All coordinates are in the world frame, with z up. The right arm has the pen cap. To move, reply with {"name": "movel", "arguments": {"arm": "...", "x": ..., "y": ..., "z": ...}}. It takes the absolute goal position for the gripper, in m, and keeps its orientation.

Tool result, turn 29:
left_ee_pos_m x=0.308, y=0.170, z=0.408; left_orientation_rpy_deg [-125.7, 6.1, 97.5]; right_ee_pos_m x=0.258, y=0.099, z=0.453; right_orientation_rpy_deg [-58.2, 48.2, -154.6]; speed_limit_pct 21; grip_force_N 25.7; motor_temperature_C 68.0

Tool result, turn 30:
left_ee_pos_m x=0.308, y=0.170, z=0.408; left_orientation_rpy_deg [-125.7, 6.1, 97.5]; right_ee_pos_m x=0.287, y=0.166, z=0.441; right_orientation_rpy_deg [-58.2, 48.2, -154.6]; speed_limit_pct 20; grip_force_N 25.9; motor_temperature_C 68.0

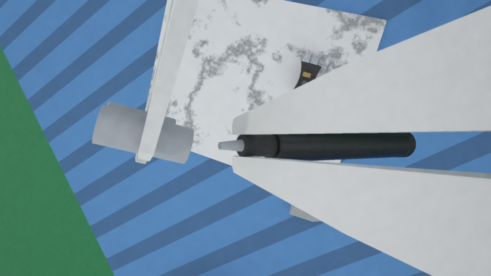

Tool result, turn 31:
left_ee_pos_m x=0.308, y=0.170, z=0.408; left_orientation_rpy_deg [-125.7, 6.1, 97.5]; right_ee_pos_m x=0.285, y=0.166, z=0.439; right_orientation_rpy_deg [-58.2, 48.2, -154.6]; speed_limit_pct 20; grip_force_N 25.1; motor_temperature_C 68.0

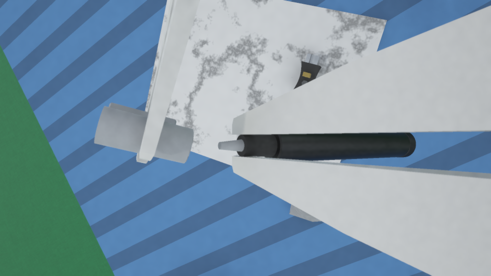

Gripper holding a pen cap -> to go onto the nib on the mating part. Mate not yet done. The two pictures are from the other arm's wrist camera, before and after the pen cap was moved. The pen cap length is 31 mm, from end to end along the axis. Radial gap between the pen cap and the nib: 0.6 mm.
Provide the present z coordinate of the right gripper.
0.439 m
